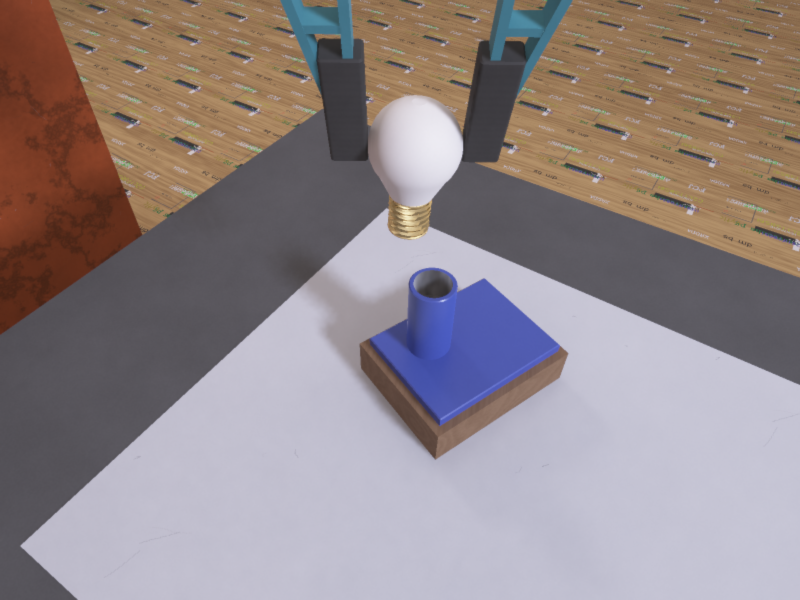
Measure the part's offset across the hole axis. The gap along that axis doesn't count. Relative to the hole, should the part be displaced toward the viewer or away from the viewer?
Away from the viewer
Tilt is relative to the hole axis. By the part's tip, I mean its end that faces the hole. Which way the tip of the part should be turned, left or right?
It should be turned to the right.
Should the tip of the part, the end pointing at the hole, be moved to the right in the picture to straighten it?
Yes
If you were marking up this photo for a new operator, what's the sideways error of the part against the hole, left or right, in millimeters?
Left, 10 mm
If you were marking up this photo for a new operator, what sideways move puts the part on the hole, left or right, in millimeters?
Right, 10 mm
